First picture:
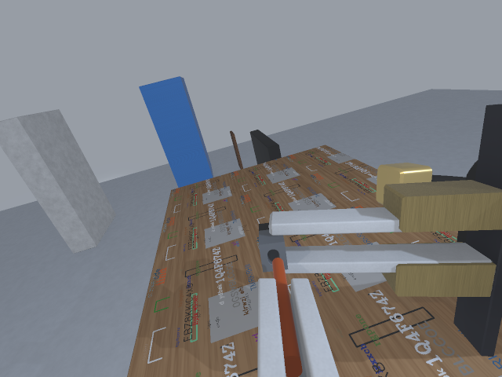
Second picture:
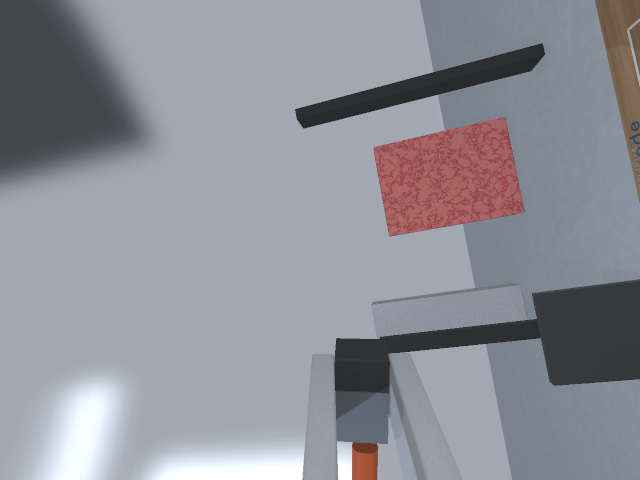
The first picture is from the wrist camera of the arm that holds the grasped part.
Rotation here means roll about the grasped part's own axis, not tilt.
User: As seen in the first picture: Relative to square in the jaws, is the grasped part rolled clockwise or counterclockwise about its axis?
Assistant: counterclockwise
